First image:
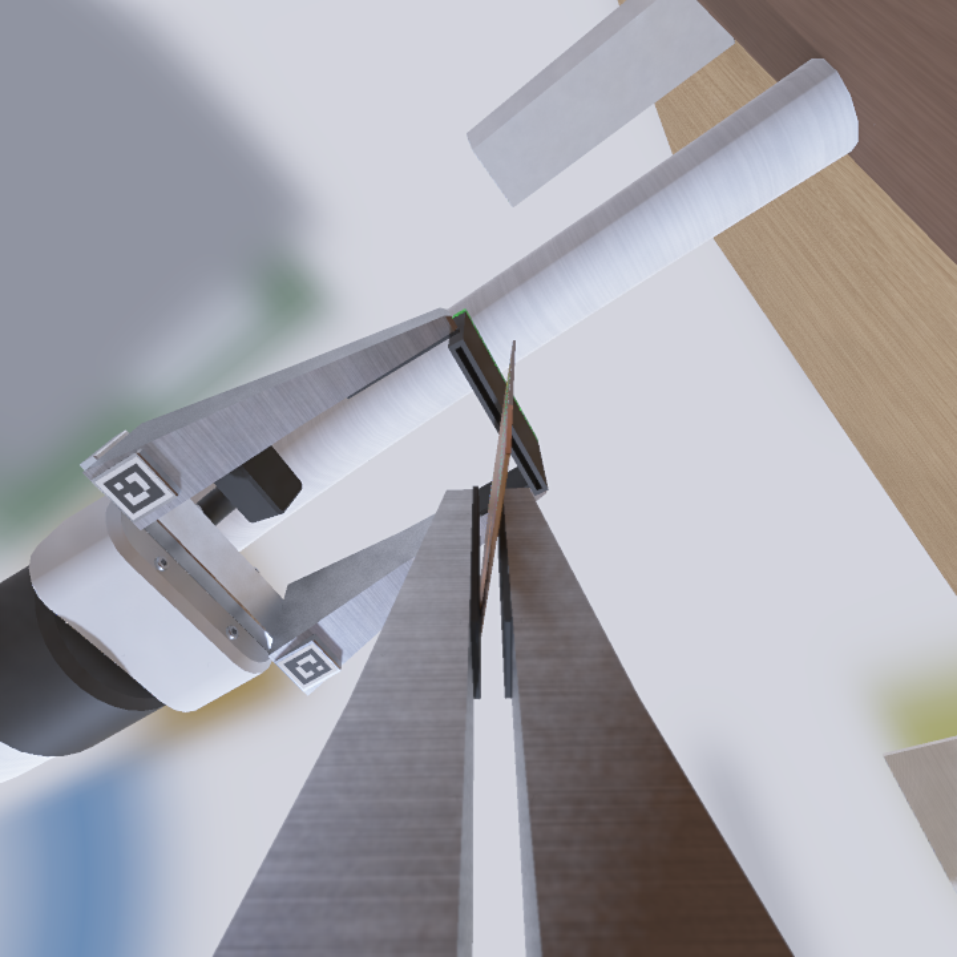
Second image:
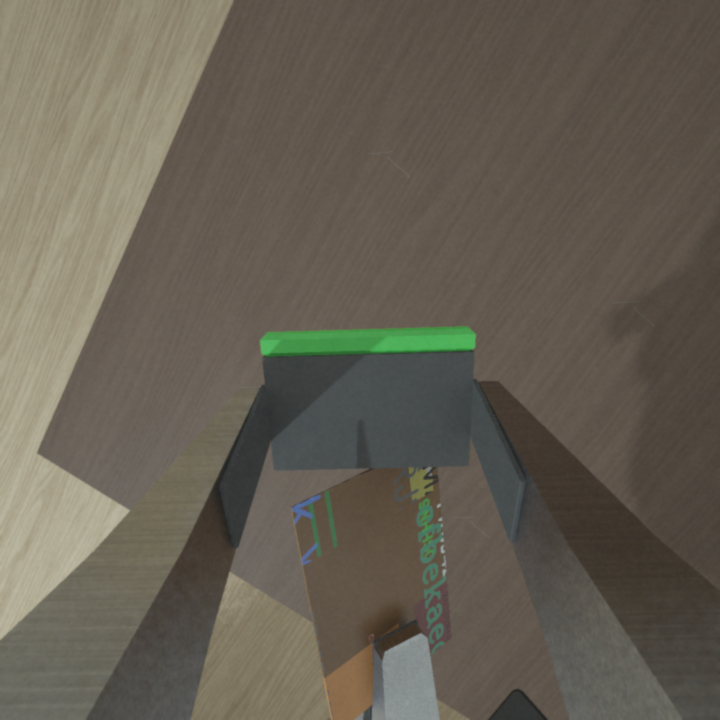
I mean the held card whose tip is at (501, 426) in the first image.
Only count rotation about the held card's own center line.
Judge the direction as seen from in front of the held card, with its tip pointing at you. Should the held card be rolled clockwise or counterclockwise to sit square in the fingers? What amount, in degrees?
clockwise, 9°
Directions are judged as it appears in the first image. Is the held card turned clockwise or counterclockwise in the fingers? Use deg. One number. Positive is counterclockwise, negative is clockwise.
-9
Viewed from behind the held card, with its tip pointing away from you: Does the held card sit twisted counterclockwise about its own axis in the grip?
no
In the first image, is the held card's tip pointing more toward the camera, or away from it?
away
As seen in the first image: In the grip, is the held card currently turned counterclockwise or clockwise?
clockwise
